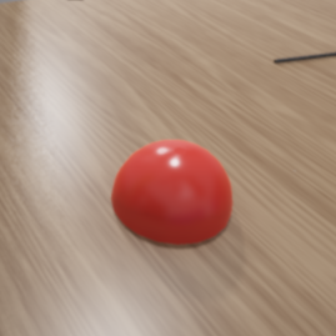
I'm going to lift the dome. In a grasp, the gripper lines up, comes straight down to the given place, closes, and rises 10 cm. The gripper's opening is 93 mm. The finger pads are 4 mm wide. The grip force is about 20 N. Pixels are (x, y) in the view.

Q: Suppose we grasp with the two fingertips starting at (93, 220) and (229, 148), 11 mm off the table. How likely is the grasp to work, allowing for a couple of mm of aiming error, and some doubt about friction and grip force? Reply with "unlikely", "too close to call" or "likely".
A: likely
